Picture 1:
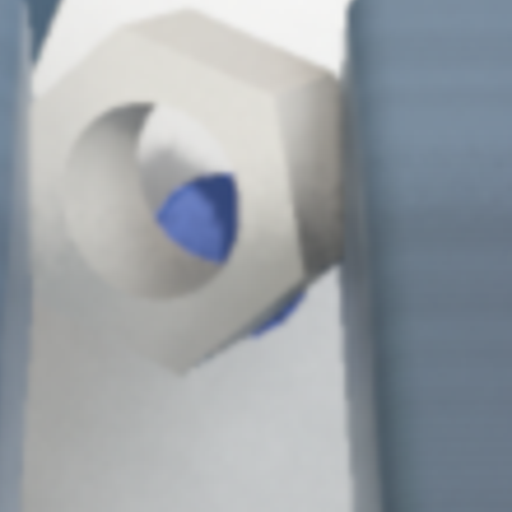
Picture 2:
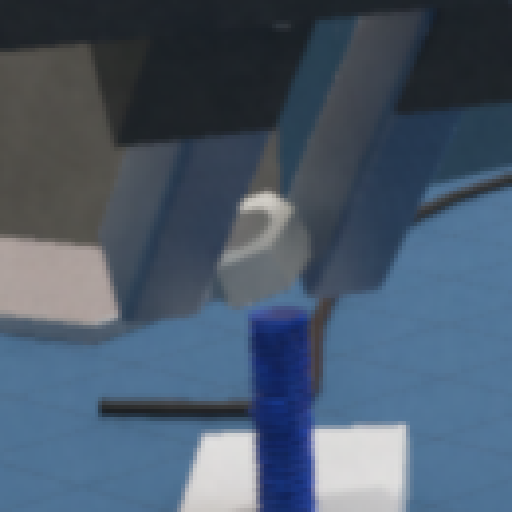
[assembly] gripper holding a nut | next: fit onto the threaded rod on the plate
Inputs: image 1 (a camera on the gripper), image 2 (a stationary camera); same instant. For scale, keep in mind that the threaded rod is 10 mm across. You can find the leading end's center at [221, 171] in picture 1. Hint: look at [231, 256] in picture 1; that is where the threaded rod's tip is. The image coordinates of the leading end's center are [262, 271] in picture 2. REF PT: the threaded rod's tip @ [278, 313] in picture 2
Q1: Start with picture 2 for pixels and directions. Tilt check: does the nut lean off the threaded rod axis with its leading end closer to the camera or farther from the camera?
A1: Farther

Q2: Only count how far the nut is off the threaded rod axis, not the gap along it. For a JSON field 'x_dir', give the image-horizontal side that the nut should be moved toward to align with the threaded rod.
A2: right

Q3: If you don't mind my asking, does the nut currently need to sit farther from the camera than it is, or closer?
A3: closer

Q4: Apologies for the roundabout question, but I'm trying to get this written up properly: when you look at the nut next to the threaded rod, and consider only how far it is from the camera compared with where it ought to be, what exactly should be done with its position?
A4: Move it closer to the camera

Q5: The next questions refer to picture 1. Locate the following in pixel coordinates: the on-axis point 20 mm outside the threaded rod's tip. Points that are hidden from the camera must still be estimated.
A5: [239, 270]

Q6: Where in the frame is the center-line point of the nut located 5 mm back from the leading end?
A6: [180, 188]

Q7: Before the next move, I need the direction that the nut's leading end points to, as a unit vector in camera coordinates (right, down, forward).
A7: [0.45, -0.14, 0.88]

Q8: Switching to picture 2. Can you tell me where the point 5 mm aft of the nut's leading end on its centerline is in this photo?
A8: [249, 247]

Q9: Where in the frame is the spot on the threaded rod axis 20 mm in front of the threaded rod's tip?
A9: [272, 186]

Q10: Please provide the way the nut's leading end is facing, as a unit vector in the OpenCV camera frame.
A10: [0.35, 0.81, 0.46]

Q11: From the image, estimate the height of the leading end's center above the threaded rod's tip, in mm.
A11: 5.6 mm

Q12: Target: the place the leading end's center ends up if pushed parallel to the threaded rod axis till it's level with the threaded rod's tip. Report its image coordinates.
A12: [264, 306]

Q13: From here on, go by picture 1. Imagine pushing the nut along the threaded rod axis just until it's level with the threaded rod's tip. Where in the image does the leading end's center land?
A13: [219, 171]

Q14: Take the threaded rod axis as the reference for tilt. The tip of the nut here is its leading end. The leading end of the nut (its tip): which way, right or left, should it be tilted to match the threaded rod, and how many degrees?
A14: Left, 27°

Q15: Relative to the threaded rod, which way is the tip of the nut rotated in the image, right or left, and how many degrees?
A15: Right, 27 degrees
